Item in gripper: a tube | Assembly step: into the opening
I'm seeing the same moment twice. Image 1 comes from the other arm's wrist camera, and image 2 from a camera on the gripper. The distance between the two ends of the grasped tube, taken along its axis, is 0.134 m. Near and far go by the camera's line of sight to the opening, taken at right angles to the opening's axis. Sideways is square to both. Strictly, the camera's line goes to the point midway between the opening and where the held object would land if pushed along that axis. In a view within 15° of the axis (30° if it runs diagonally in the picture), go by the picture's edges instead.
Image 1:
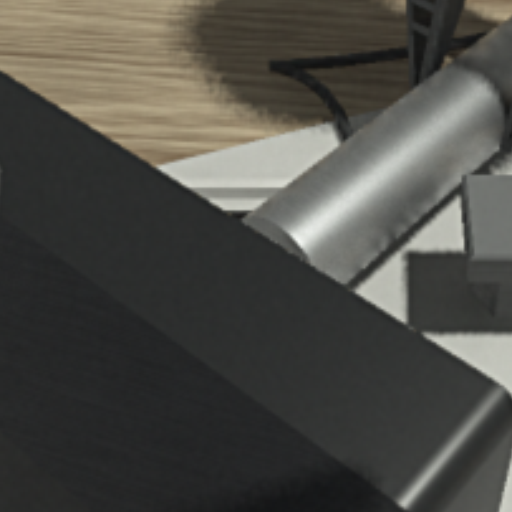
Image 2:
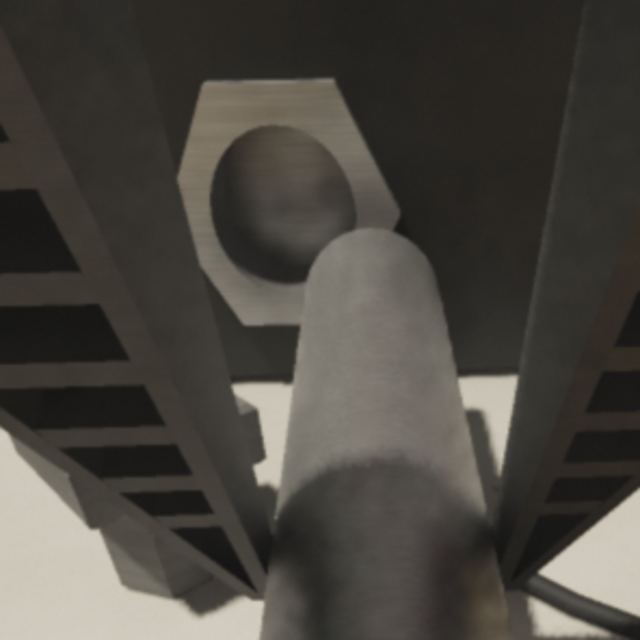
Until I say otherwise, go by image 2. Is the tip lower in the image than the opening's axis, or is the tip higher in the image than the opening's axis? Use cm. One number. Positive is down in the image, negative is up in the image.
+1.25

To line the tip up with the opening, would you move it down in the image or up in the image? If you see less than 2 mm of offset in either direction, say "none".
Up

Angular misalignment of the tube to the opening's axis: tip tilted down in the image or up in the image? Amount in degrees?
Up, 3°

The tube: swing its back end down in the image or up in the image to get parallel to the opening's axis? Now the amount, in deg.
Up, 3°

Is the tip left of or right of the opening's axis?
Right

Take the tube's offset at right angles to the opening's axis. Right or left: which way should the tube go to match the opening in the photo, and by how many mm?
Left, 21.0 mm

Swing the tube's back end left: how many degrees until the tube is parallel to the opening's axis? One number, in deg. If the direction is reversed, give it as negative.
0
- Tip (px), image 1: [277, 266]
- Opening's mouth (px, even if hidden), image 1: [267, 334]
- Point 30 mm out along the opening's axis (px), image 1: [348, 260]
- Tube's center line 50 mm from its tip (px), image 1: [391, 173]
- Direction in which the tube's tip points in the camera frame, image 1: [-0.63, 0.56, -0.54]
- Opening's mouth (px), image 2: [284, 216]
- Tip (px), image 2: [372, 305]
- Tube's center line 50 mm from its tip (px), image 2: [377, 415]
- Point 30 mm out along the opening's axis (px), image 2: [272, 251]
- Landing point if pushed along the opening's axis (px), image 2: [371, 272]
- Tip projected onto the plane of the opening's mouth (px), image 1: [211, 323]
